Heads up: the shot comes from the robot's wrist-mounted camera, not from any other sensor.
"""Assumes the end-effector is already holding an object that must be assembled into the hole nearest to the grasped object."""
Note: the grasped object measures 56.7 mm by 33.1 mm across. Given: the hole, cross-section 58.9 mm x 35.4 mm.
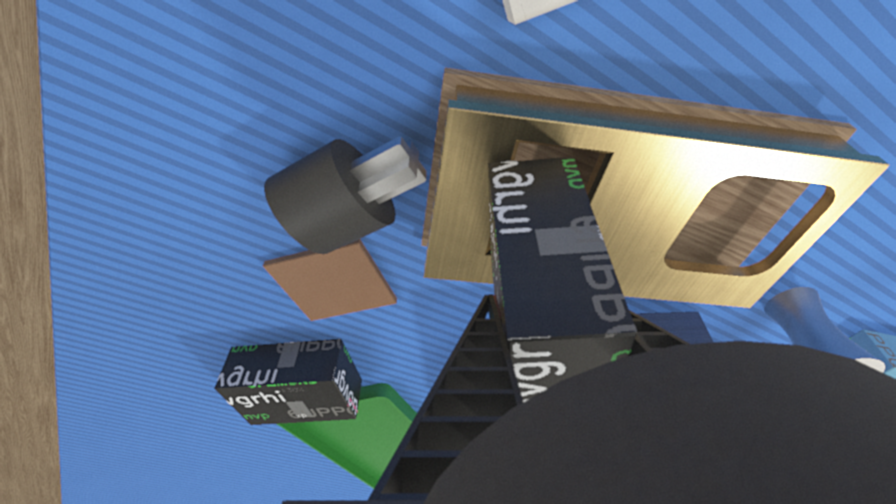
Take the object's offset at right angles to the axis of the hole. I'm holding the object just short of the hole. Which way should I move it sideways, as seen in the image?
Right.

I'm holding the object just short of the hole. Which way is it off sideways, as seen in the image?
Left.

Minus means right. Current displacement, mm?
7 mm

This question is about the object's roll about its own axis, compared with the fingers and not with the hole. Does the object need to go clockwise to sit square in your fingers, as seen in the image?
Yes

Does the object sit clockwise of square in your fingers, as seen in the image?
No

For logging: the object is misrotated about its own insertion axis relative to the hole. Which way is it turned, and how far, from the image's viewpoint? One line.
counterclockwise 13 degrees
